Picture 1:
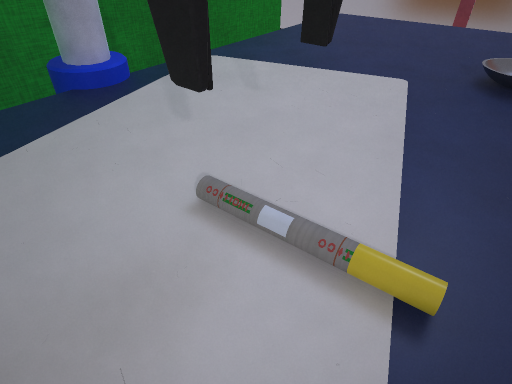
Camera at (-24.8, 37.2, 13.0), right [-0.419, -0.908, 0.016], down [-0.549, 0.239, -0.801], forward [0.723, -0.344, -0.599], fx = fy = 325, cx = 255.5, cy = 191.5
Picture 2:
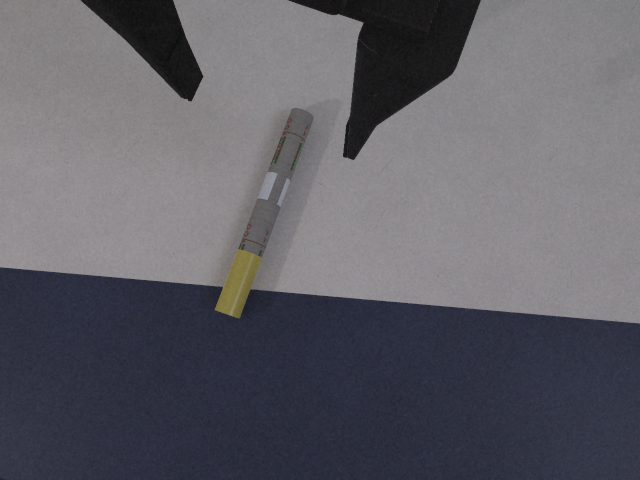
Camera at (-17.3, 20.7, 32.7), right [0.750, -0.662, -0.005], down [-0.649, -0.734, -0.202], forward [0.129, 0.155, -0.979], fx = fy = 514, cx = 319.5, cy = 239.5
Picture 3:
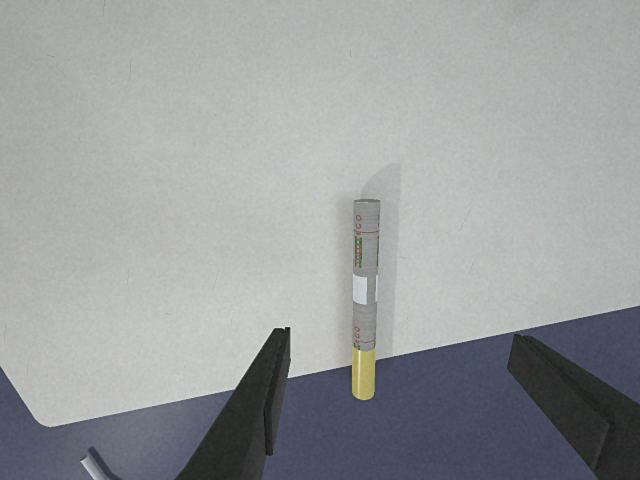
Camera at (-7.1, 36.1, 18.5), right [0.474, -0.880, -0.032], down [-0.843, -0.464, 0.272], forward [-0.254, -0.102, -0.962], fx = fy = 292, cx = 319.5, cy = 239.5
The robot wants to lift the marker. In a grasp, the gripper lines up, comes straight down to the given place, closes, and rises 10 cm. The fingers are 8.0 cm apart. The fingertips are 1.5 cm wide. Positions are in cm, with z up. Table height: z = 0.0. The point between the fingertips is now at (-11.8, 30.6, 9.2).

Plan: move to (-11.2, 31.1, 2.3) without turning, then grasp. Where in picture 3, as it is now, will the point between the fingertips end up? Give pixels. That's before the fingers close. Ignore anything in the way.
(371, 262)

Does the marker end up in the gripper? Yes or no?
No

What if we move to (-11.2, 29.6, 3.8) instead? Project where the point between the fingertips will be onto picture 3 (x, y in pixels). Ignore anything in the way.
(398, 284)

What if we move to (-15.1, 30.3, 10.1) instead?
(364, 434)
